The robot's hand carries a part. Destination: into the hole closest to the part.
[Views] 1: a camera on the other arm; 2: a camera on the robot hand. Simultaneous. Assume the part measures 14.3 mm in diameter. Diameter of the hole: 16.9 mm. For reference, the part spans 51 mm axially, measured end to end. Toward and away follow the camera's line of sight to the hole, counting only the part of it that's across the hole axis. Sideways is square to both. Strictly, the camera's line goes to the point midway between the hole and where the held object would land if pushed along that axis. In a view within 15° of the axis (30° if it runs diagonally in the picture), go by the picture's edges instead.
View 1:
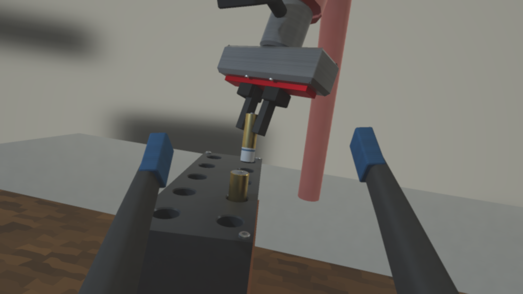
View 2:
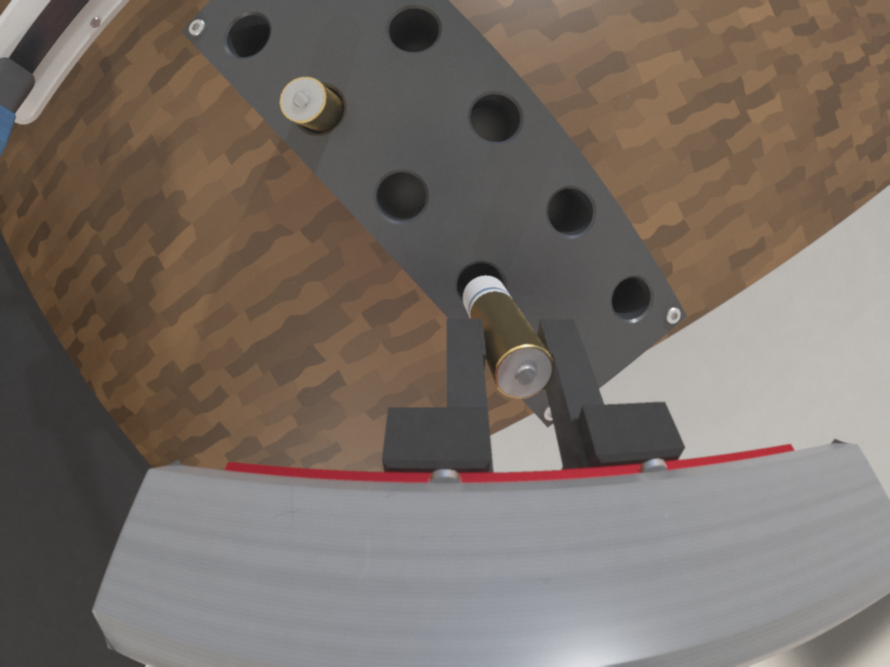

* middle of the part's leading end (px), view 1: (247, 161)
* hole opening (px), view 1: (245, 170)
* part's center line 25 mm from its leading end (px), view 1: (249, 137)
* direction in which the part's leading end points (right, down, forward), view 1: [-0.12, 0.99, 0.07]
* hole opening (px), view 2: (480, 287)
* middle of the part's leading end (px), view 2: (484, 296)
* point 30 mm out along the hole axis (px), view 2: (492, 312)
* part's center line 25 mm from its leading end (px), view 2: (501, 327)
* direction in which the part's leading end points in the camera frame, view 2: [-0.11, -0.43, 0.90]
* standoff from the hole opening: 10.0 mm
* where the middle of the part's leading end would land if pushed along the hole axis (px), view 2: (480, 288)
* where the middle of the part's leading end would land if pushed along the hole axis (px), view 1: (246, 170)
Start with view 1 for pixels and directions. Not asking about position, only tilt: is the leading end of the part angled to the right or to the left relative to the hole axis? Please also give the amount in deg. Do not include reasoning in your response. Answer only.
0 deg
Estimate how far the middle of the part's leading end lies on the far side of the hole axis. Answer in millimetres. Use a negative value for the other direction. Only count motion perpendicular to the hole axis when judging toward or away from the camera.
0.5
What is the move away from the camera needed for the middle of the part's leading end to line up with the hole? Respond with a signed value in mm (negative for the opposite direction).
-0.5
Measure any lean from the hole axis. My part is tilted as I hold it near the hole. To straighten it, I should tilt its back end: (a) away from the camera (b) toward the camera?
b
